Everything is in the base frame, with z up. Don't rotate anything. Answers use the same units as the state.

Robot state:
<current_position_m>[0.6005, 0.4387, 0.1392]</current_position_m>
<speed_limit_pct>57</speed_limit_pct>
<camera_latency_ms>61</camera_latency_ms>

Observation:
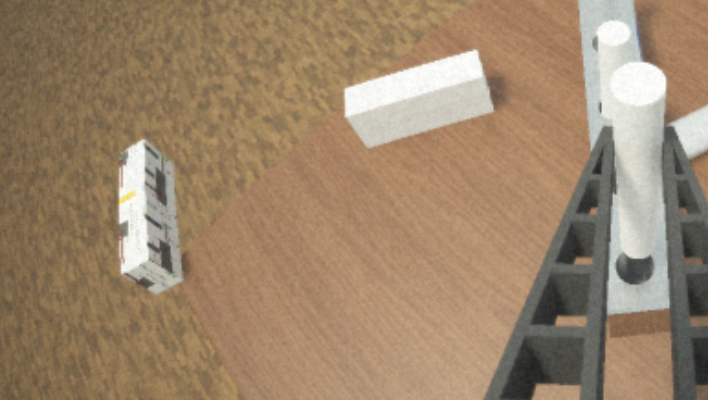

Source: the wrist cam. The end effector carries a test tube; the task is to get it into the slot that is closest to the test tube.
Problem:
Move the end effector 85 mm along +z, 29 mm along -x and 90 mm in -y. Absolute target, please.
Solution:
[0.5715, 0.3487, 0.2242]
